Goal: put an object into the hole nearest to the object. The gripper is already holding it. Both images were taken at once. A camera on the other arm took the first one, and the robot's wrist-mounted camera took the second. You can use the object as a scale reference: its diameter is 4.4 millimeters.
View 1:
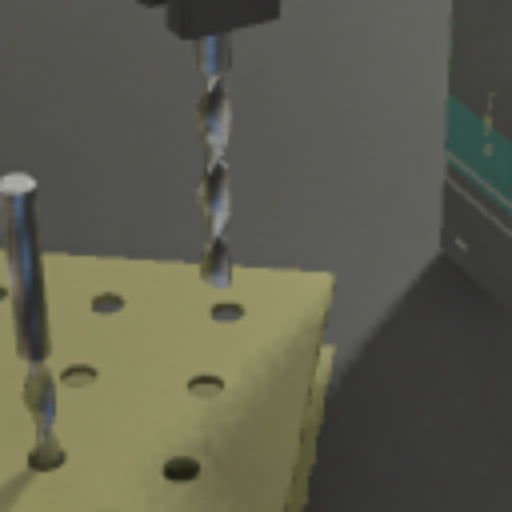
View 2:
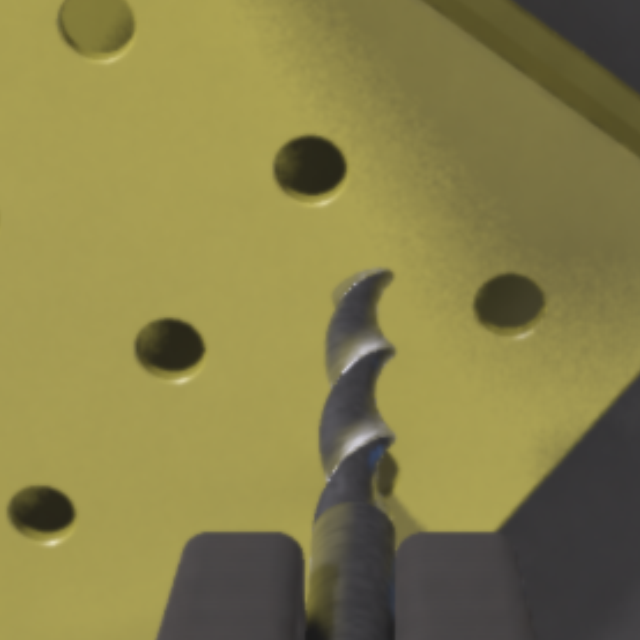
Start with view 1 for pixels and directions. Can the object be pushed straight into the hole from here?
Not yet. Shift the object 2 mm left and 3 mm to the far side. Then push it straight in.

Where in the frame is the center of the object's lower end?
(215, 282)

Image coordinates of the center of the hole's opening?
(205, 385)

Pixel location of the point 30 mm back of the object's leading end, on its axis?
(213, 77)

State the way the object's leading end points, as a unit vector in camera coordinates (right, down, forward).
[-0.01, 0.83, 0.55]

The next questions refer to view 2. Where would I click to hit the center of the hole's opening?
(311, 171)

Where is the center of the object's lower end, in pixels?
(362, 286)

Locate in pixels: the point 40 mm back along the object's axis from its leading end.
(350, 627)

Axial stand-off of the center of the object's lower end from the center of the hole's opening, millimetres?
20 mm

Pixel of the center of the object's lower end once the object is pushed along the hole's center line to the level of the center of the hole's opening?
(366, 166)

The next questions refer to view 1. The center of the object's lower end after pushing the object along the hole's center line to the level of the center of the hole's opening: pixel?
(220, 400)
